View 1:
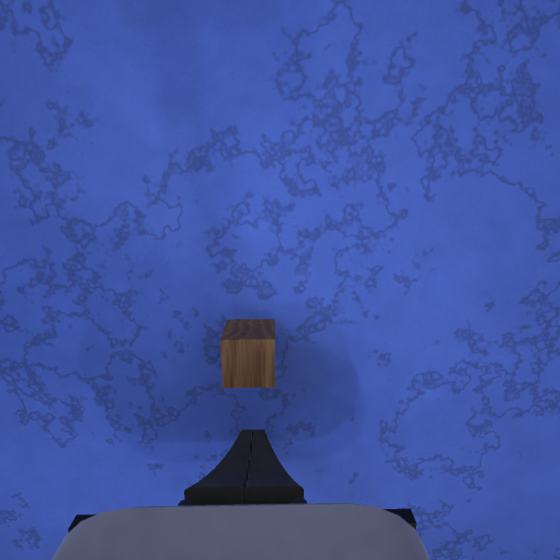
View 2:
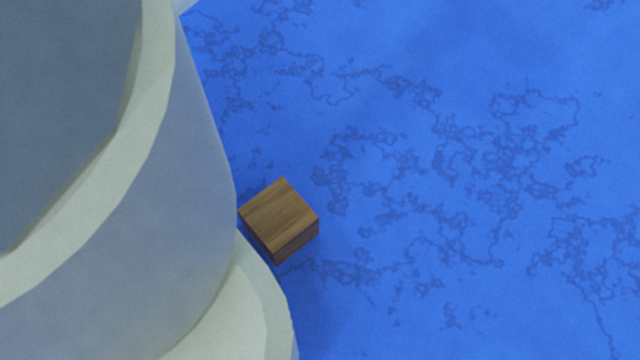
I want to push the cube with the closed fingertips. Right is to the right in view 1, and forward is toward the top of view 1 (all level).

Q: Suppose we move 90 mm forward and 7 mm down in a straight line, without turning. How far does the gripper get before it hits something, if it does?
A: About 30 mm
